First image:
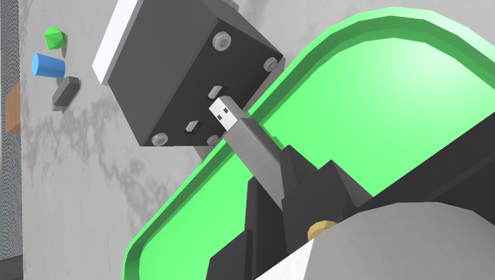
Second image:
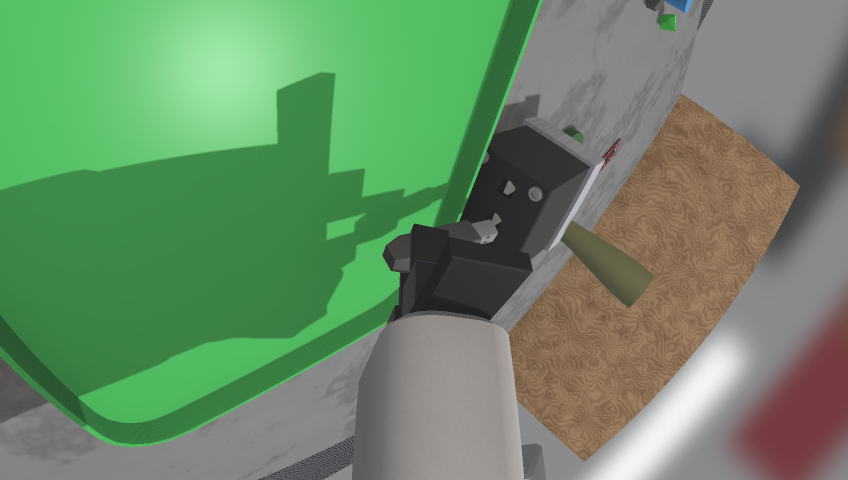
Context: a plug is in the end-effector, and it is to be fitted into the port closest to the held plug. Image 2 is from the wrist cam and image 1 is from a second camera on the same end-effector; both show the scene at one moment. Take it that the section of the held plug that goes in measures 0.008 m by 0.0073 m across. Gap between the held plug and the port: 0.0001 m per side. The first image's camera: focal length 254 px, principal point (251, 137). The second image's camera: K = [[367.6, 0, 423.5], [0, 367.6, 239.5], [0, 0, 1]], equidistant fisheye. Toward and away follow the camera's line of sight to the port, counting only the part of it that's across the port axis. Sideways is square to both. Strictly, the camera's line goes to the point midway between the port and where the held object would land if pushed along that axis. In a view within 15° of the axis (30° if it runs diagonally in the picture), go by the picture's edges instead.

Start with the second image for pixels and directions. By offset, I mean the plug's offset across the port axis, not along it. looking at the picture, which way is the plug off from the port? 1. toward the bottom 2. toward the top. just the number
1

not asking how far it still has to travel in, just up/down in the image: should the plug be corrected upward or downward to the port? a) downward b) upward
b

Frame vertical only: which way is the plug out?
Toward the bottom

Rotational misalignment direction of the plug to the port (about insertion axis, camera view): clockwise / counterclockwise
clockwise

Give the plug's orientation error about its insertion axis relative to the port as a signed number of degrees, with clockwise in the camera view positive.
6°

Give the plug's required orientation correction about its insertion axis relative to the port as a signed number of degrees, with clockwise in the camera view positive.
-6°

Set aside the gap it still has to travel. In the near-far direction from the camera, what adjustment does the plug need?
Move it farther from the camera.

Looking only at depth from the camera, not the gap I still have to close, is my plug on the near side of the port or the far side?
It's on the near side.

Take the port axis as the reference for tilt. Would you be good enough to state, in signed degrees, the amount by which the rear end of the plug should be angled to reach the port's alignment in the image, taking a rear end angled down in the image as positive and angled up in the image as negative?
+12°

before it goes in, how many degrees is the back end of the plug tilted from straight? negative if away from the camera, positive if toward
-2°

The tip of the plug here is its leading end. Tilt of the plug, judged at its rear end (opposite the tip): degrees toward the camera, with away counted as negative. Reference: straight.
-2°
